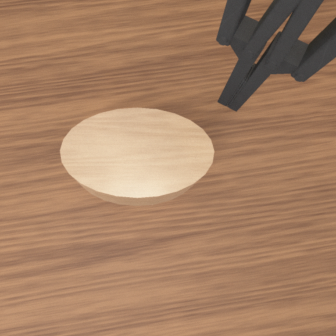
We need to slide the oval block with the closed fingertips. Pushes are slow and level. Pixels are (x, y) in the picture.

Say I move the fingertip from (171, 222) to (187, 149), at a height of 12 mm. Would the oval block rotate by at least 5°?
Yes.
